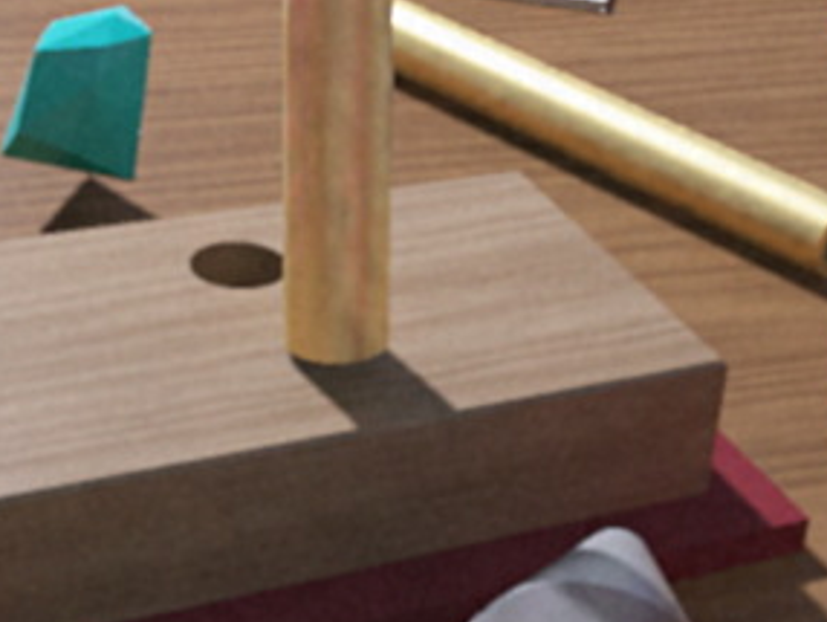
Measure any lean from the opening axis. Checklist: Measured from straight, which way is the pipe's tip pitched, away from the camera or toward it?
The tip is pitched 5.3° toward the camera.
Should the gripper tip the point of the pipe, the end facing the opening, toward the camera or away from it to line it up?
Away from it
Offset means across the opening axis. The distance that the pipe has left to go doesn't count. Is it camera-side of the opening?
Yes.
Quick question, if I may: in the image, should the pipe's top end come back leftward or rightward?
It should come back 3.8° rightward.
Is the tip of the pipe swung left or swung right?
It's swung right.
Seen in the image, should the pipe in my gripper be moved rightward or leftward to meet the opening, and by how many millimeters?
Leftward, 10.8 mm
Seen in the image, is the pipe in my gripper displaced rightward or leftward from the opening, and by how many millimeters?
Rightward, 10.8 mm
